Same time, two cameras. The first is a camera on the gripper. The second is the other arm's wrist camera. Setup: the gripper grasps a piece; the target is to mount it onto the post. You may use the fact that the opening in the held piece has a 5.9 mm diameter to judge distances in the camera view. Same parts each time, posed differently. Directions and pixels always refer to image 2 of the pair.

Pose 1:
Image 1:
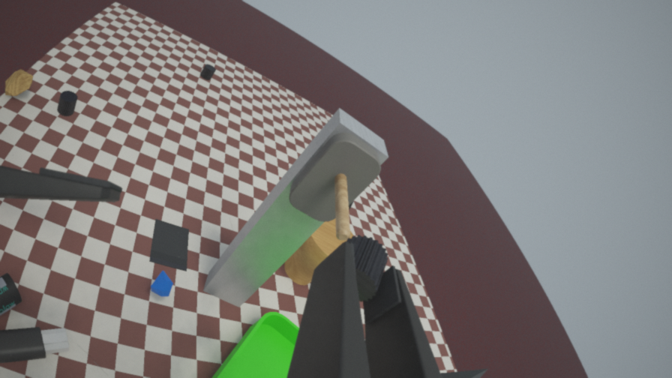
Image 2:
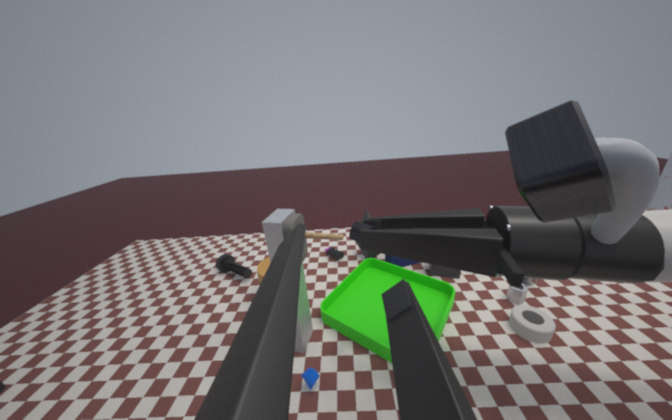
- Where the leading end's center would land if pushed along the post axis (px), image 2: (344, 229)

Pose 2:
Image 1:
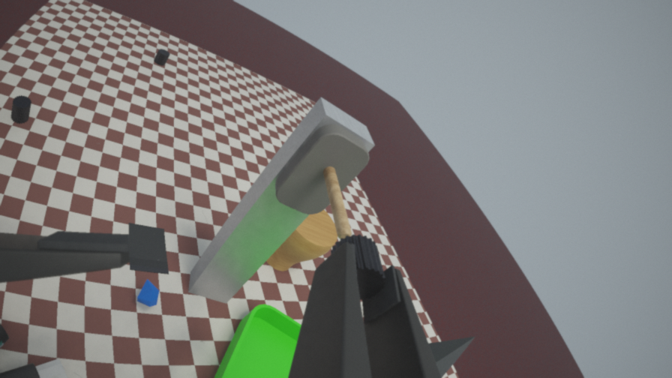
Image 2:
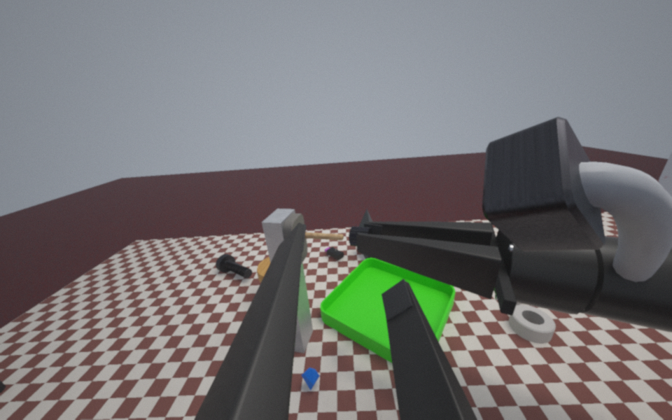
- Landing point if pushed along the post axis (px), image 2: (343, 235)

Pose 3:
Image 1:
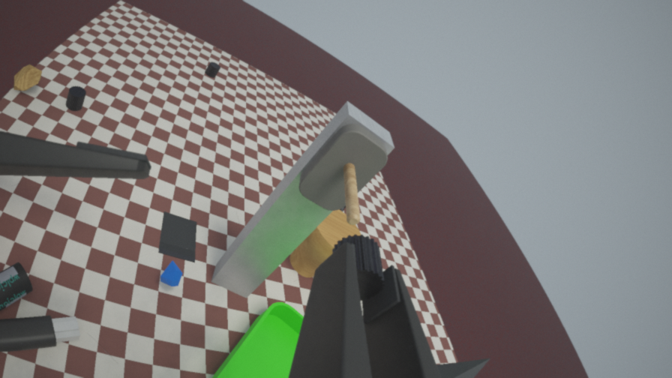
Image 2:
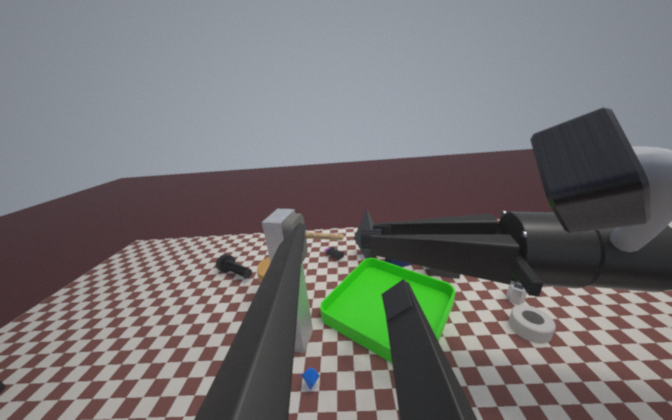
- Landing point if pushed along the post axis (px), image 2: (343, 237)
